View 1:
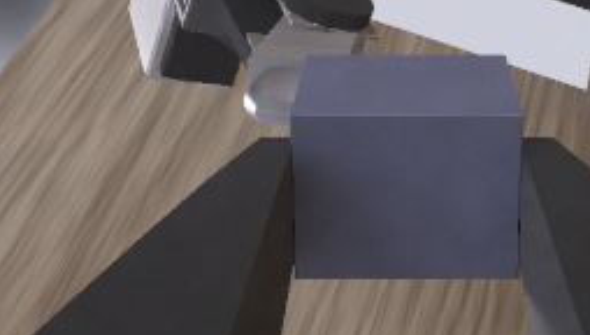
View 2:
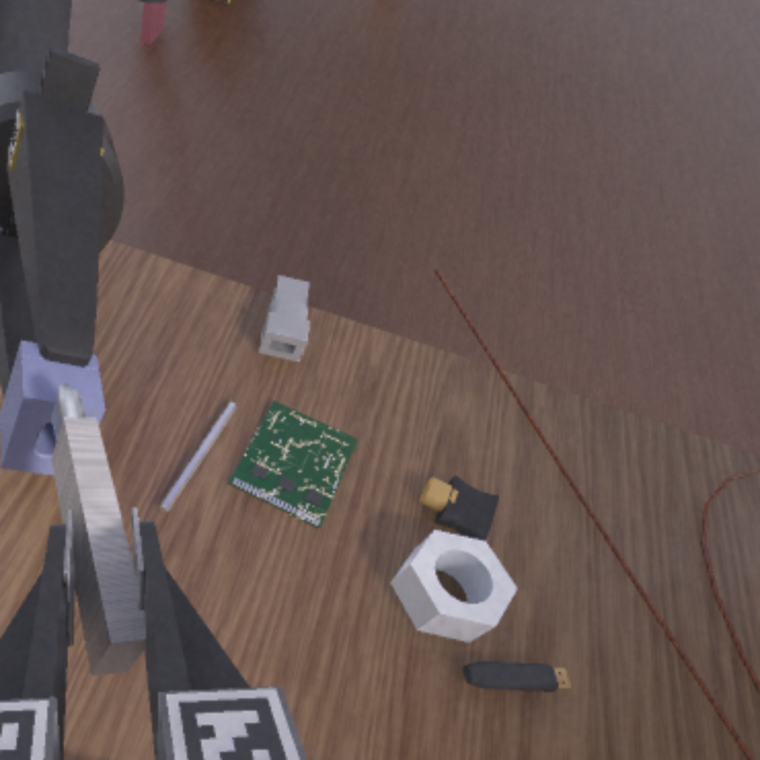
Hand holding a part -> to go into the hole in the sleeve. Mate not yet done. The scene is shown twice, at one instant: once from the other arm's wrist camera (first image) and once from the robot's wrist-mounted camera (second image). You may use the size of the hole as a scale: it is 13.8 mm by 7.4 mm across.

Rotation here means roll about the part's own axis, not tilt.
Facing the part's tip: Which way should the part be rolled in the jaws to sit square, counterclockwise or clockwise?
Clockwise
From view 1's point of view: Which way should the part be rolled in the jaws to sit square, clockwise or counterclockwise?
Clockwise
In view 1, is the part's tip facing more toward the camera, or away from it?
Toward
